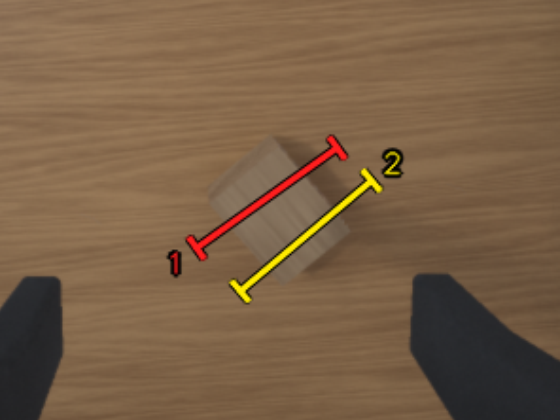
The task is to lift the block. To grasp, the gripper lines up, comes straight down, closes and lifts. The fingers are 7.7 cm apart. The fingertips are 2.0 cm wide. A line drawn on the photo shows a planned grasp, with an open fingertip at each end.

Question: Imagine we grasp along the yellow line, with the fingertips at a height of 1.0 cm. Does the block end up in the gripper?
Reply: Yes.
